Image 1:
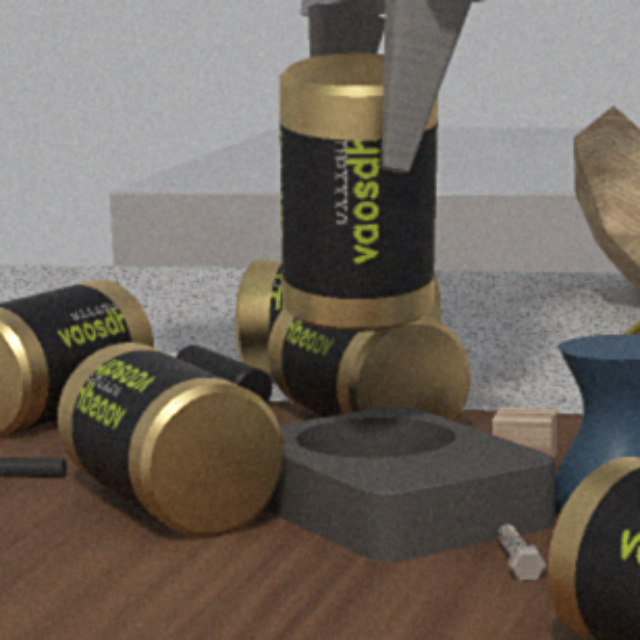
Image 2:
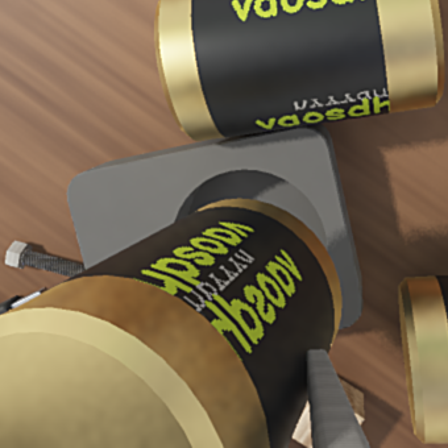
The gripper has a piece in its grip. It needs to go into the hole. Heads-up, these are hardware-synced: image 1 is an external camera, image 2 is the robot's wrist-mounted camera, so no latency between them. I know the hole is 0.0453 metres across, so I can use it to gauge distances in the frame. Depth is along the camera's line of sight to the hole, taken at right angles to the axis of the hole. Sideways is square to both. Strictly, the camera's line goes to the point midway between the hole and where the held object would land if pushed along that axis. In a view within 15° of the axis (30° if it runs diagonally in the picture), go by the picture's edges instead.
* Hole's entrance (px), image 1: (375, 437)
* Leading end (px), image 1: (357, 307)
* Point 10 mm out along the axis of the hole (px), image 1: (374, 402)
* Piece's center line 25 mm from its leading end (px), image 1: (358, 222)
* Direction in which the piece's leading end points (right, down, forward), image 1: [0.01, 0.90, 0.43]
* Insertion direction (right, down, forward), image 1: [0.03, 0.96, 0.28]
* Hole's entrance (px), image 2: (248, 247)
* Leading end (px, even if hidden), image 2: (249, 290)
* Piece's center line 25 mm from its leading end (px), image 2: (204, 338)
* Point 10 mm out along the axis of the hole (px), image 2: (241, 259)
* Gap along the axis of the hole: 36.2 mm
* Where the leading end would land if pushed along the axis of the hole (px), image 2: (270, 240)
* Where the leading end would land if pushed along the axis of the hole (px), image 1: (360, 432)
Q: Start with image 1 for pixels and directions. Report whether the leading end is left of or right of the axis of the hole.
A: Left
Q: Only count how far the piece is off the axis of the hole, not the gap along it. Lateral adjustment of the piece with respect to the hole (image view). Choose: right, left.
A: Right
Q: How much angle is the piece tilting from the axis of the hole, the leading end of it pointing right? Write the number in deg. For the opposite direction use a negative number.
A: -1
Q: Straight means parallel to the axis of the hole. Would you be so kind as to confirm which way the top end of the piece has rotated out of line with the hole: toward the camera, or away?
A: Toward
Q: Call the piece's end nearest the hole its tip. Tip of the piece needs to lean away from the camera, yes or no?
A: No
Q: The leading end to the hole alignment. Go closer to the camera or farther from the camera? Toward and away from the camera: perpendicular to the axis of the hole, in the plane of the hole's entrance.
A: Closer
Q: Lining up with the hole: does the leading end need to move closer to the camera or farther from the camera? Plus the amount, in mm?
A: 5.5 mm closer
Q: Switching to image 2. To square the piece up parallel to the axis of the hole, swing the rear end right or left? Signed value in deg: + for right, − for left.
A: +9
